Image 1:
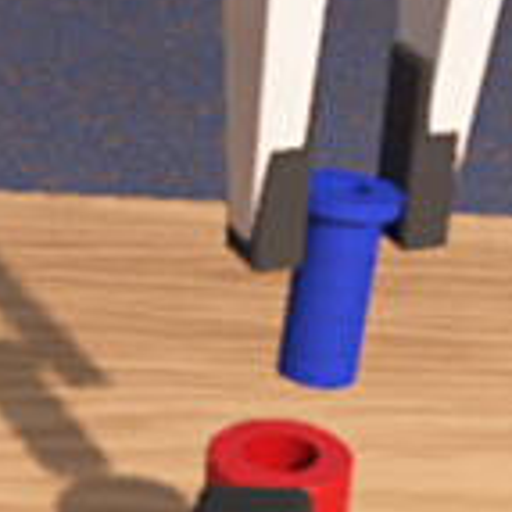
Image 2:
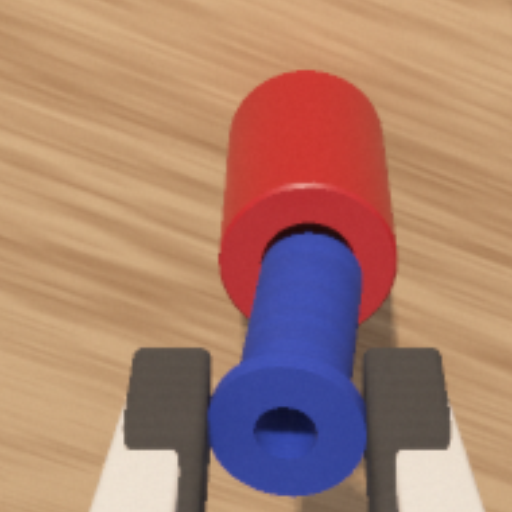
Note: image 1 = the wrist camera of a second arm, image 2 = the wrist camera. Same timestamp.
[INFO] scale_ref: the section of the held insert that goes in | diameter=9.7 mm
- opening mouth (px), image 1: (280,452)
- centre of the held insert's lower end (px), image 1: (315,373)
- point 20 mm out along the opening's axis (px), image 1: (294,310)
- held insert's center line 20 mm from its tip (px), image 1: (341,216)
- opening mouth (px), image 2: (308,264)
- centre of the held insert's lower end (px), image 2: (311,278)
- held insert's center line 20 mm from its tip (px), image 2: (290,406)
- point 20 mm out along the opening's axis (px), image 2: (310,369)
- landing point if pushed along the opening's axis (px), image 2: (309,206)
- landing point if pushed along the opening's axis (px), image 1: (304,479)

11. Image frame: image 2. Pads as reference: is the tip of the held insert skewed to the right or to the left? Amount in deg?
right, 6°

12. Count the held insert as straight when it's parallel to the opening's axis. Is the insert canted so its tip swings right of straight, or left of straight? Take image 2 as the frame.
Right

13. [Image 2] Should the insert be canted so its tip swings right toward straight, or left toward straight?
Left

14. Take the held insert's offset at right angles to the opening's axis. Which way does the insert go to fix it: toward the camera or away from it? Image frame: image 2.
Away from the camera, 6.8 mm.

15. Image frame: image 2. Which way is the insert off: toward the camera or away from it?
Toward the camera, 6.8 mm.

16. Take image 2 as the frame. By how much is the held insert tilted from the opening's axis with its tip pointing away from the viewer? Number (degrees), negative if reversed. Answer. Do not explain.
-3

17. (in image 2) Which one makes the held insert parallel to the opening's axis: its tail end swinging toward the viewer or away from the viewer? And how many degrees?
toward, 3°
